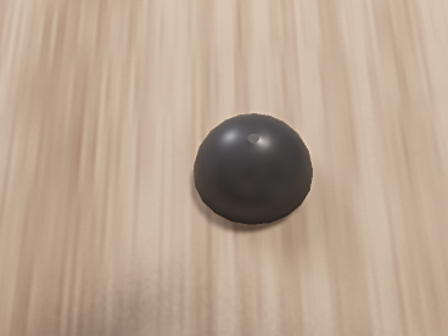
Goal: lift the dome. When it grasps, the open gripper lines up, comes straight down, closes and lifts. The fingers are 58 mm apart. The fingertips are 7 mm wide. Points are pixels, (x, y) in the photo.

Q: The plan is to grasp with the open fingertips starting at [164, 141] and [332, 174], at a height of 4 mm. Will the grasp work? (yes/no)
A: yes
